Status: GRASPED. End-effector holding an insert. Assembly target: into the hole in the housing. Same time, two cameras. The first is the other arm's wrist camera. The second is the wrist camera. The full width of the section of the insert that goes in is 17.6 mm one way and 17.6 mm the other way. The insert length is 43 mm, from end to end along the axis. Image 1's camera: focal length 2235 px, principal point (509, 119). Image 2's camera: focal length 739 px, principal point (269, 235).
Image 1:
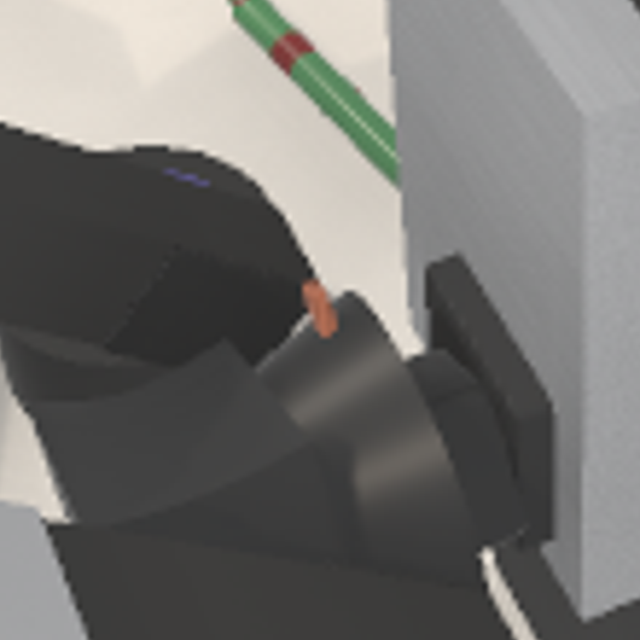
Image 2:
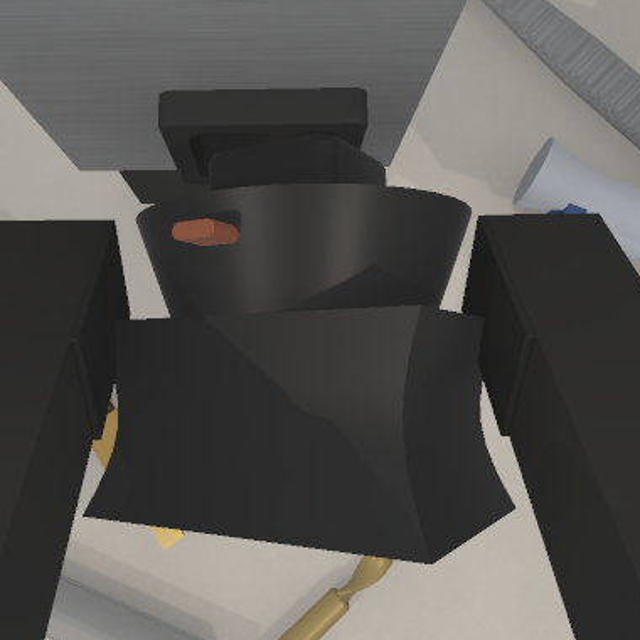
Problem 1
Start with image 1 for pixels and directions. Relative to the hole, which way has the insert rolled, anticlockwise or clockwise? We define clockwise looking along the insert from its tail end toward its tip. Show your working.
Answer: Across its tip, its midline runs from (462, 366) to (504, 507)
Matched to the hole, that would run from (477, 387) to (488, 484)
So it's rolled about 31° anticlockwise
=> anticlockwise
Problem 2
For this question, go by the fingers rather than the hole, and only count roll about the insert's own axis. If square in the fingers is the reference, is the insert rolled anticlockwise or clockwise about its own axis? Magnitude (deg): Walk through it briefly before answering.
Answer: Across its tip, its midline runs from (462, 366) to (504, 507)
Square in the fingers, that would run from (477, 387) to (488, 484)
So it's rolled about 31° anticlockwise
=> 31 degrees anticlockwise
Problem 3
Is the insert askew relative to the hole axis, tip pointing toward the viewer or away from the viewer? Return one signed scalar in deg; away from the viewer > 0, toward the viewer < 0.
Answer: -2
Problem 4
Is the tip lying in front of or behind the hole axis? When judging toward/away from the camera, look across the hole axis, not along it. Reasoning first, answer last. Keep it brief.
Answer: Image 1: tip at (483, 437), hole at (471, 409)
Image 2: tip at (299, 159), hole at (264, 157)
Let g be the gap along the axis, d the offset away from image 1's camera, and s the offset downward in image 1
s ≈ 3.2 mm
In image 1 it looks -0.2 mm out along the axis: 0.97 g + 0.24 d = -0.2
In image 2 it looks 4.4 mm across the axis (right is positive): -0.58 d + 0.81 s = 4.4
Solving: g = 0.6 mm, d = -3.1 mm
=> in front
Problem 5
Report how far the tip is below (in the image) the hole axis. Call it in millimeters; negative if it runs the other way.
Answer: 3.2
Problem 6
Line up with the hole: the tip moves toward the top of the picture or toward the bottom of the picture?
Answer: up
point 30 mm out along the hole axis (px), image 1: (206, 508)
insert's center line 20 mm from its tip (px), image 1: (307, 508)
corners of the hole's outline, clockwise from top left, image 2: (185, 134), (340, 131), (330, 177), (201, 179)
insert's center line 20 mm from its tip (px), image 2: (301, 317)
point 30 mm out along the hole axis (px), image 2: (267, 396)
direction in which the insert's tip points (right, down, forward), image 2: [0.00, -0.98, 0.18]
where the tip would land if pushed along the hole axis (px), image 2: (299, 155)
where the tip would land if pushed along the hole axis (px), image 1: (488, 435)
